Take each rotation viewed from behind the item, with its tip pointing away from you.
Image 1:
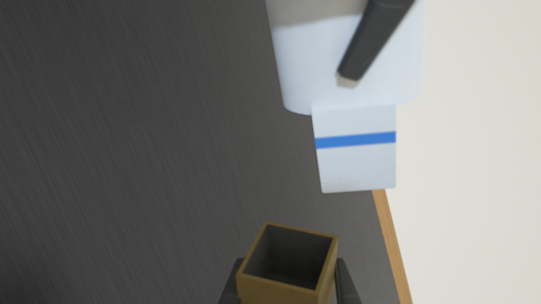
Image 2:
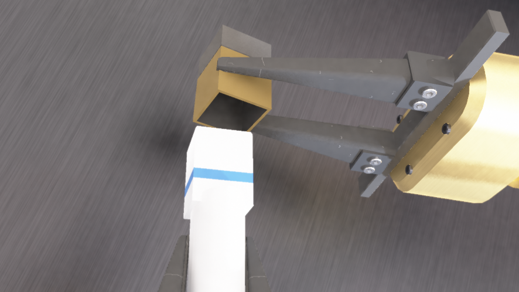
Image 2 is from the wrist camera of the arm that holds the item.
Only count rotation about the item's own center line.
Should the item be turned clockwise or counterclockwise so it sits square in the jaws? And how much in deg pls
Counterclockwise, 11°

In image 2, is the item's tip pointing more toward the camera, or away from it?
Away

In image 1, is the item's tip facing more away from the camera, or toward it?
Away

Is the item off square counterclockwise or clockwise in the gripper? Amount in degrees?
Clockwise, 11°
